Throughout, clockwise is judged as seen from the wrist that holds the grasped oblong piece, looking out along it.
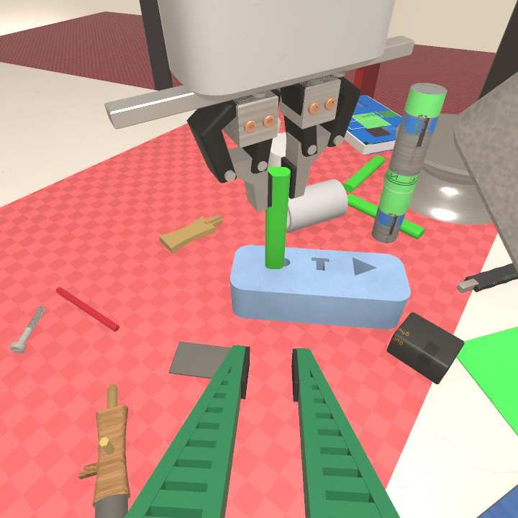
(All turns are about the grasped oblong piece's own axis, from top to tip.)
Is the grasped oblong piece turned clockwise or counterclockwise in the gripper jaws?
Clockwise

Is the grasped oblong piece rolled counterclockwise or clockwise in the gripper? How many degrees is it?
Clockwise, 31°
